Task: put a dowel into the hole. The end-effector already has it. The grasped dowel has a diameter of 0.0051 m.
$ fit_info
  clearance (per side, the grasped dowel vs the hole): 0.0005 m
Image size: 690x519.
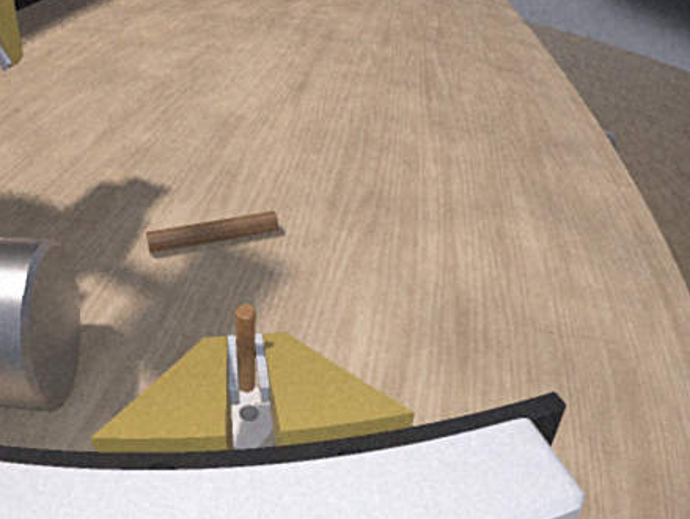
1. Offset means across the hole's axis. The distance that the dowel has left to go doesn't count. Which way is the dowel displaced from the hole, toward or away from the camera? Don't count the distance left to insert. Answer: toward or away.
away

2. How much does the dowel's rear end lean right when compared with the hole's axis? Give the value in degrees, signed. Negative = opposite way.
1.8

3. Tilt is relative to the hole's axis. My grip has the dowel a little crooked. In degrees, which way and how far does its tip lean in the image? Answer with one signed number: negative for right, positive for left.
1.8°

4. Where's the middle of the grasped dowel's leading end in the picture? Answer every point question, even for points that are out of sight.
(246, 386)

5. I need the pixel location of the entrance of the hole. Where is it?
(249, 412)

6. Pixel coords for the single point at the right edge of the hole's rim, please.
(258, 412)

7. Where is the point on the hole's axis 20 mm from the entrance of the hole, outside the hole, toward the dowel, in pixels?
(246, 379)

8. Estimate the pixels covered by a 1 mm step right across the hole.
3.1

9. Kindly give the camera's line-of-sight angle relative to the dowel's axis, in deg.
34.0

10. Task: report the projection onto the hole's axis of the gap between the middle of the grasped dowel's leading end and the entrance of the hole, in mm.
13.9

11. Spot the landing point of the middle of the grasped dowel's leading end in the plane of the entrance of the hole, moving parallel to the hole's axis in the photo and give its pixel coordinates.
(248, 409)

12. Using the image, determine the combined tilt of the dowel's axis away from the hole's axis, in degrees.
2.1
